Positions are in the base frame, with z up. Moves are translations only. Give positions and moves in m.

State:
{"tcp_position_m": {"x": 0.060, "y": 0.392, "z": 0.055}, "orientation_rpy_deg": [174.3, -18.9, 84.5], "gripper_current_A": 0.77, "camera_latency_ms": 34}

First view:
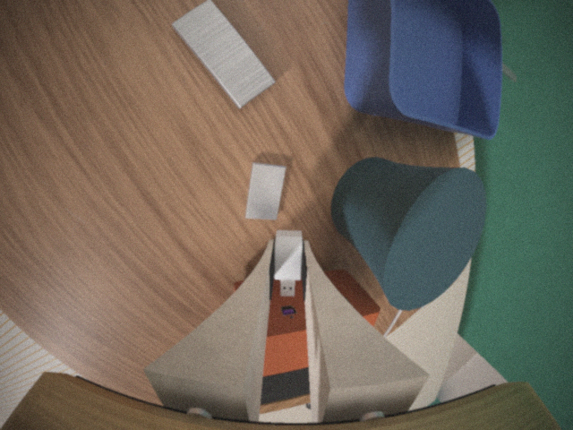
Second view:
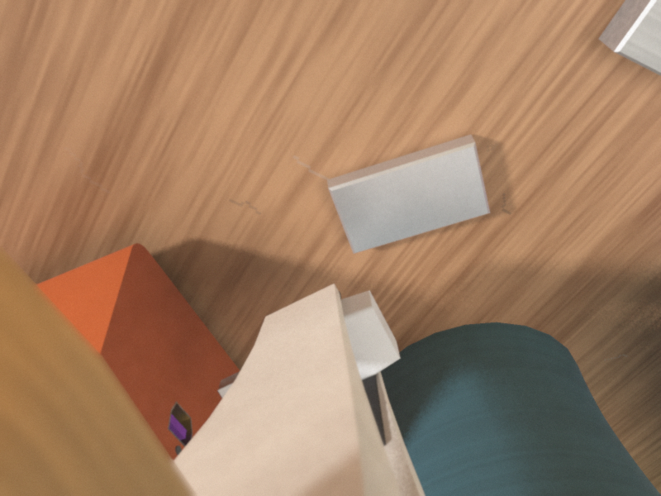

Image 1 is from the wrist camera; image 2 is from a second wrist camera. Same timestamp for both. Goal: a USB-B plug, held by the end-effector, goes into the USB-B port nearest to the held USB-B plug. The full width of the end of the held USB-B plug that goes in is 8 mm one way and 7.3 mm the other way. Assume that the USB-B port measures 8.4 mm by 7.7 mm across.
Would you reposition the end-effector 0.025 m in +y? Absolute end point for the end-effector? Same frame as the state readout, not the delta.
{"x": 0.060, "y": 0.417, "z": 0.055}
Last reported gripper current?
0.77 A
